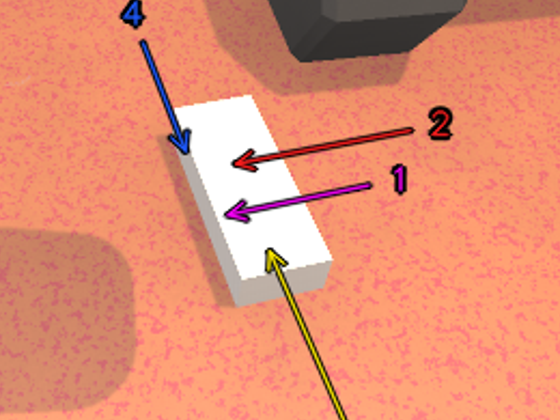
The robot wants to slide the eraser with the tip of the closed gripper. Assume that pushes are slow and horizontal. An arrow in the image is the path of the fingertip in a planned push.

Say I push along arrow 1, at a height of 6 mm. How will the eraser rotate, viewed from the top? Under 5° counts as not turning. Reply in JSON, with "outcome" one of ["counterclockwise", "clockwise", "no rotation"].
{"outcome": "clockwise"}
